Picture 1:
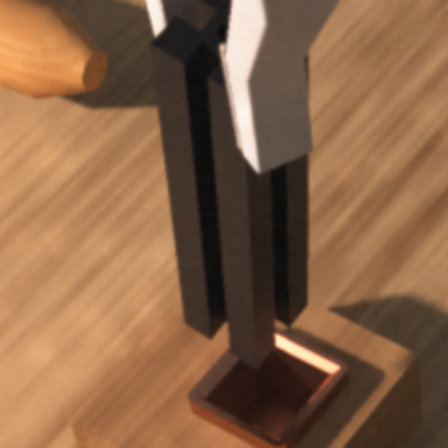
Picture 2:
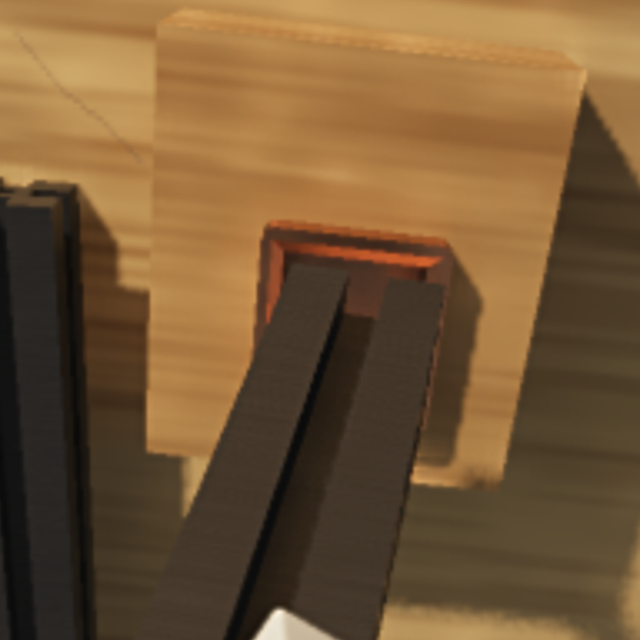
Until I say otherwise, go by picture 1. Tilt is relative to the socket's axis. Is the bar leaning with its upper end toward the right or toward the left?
Its upper end is leaning toward the right.
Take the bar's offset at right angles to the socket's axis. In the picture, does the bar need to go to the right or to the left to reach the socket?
It needs to go to the right.
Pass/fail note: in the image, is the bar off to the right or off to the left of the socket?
Off to the left
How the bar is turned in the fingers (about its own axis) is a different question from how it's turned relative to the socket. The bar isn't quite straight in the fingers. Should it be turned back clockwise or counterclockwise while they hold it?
It should be turned back clockwise, 26 degrees.
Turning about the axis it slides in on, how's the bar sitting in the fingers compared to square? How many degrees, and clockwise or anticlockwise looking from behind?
26 degrees anticlockwise
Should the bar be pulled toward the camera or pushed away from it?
pulled
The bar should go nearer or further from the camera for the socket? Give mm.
Nearer, 4.4 mm.
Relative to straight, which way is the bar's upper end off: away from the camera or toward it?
Its upper end is off toward the camera.
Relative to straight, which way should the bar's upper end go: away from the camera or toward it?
Its upper end should go away from the camera.
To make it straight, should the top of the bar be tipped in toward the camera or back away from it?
It should be tipped 12 degrees back away from the camera.
